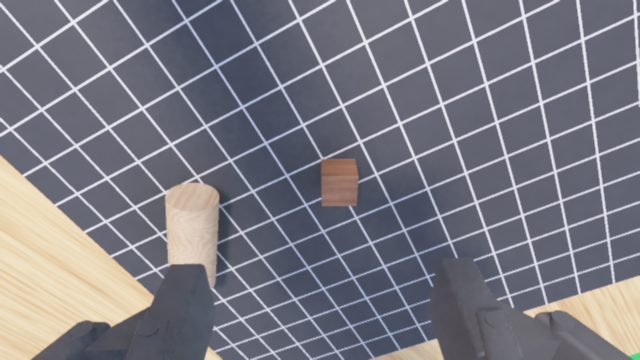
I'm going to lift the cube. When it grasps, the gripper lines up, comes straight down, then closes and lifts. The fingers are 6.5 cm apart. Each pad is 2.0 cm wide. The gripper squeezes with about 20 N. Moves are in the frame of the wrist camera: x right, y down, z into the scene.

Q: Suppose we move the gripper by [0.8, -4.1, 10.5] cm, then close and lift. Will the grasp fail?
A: No.
